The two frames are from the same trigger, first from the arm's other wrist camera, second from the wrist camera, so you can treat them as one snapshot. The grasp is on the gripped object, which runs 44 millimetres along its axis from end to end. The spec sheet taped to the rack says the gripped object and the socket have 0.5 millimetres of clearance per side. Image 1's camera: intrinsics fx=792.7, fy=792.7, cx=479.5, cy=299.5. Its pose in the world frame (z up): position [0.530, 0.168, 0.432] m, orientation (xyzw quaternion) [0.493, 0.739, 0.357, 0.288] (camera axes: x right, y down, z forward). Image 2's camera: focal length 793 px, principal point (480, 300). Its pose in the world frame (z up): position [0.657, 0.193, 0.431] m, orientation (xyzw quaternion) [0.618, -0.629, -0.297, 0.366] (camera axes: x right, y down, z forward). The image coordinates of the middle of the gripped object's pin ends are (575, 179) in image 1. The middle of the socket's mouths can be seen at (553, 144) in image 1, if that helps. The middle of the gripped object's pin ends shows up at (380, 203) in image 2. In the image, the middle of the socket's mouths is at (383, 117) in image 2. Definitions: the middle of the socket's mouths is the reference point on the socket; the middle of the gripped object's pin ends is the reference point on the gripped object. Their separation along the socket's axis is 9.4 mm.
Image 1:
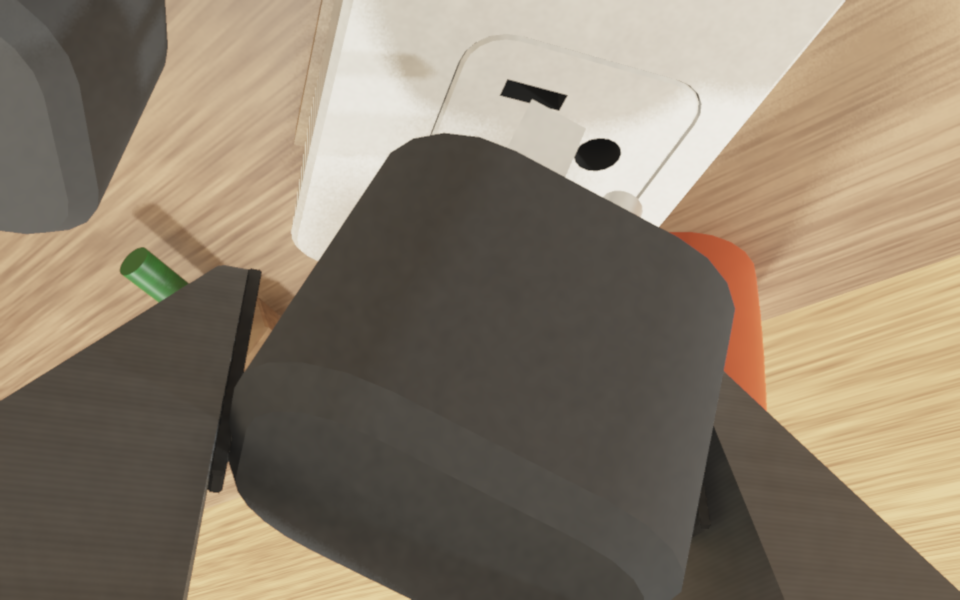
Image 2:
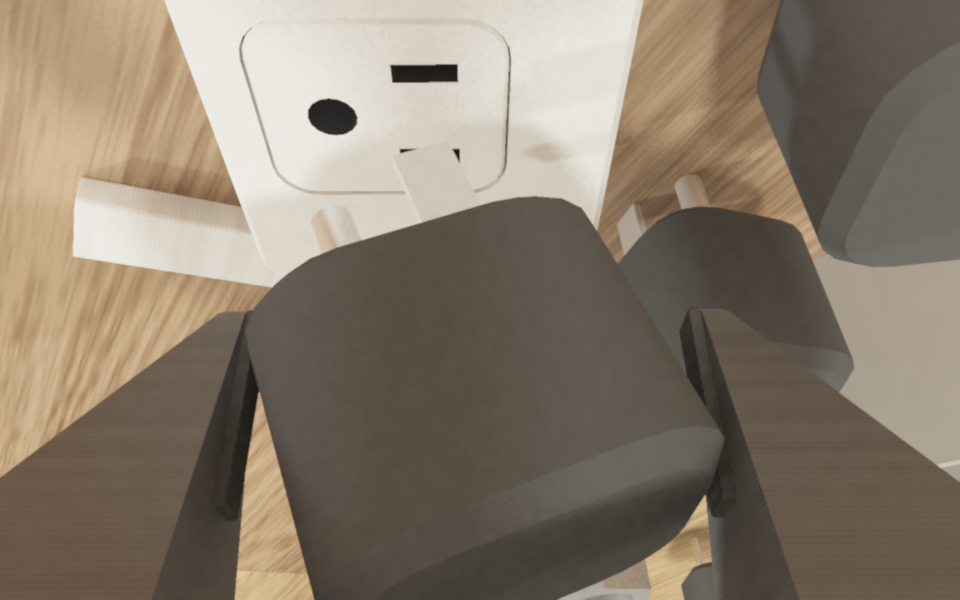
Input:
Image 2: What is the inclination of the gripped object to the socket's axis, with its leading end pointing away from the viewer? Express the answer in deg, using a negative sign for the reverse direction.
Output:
4
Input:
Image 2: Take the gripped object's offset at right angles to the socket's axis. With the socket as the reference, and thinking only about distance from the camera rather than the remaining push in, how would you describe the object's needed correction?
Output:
Closer to the camera
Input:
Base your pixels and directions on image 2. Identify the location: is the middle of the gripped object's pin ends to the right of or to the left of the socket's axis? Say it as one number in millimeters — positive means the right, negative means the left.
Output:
0.5
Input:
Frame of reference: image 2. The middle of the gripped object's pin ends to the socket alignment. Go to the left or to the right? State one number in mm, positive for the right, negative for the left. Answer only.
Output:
-0.5
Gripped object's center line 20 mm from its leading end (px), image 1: (520, 312)
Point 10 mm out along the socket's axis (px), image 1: (558, 207)
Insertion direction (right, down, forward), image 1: [-0.01, -0.83, 0.56]
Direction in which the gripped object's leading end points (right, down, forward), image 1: [0.34, -0.72, 0.61]
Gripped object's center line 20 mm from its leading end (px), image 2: (439, 342)
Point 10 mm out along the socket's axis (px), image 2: (377, 181)
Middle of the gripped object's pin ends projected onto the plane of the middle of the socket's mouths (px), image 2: (385, 143)
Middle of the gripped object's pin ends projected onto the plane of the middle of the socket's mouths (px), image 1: (569, 119)
